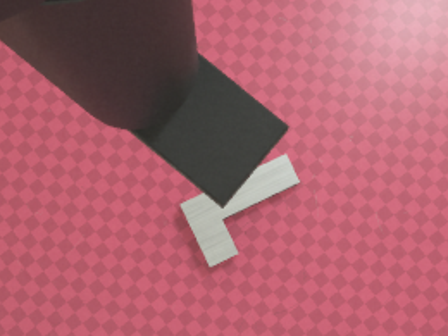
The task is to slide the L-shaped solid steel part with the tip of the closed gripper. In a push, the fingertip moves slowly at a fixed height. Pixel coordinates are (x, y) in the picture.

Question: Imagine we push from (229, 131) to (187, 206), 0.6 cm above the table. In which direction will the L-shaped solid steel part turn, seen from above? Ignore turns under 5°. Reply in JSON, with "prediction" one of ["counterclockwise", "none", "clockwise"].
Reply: {"prediction": "counterclockwise"}
